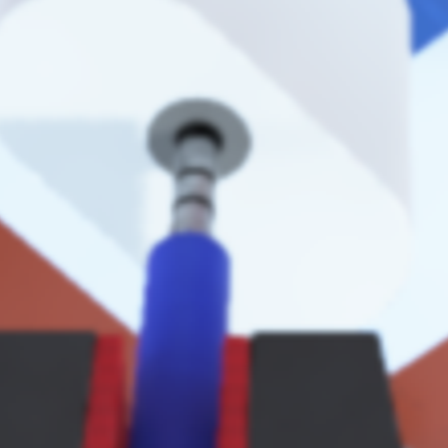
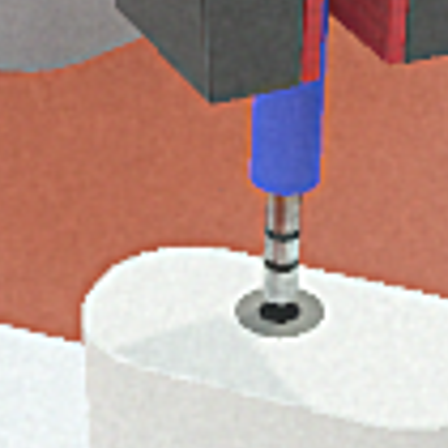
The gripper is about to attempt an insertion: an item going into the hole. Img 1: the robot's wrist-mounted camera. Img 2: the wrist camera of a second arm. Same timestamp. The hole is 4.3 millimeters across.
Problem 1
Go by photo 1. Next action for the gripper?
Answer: Swing the item's back end 2° left, pivoting on its tip. Then guide it straight in.
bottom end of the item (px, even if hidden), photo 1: (197, 151)
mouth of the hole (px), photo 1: (199, 140)
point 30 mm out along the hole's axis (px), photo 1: (164, 404)
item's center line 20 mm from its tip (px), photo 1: (185, 320)
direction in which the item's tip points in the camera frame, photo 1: [0.00, -0.44, 0.90]
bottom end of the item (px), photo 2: (279, 298)
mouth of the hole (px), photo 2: (279, 311)
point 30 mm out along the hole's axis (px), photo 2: (281, 46)
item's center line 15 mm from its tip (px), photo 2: (285, 168)
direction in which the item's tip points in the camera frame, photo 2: [-0.02, 0.89, 0.46]
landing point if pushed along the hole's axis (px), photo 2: (279, 311)
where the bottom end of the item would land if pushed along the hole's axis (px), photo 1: (199, 139)
